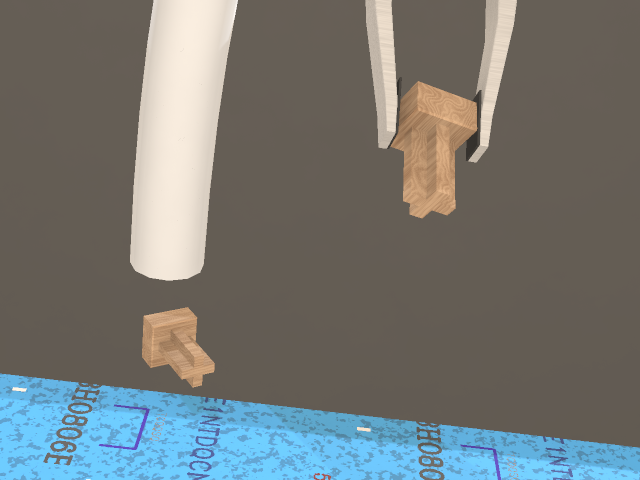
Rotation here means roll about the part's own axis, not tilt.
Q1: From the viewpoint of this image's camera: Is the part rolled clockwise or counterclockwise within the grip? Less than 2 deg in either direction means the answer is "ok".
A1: Clockwise

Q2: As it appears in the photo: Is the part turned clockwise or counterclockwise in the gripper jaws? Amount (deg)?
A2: 16 deg clockwise

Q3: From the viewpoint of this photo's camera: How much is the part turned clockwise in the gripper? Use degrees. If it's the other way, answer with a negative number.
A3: 16

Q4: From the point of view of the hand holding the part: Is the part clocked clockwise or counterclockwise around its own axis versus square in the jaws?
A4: Counterclockwise
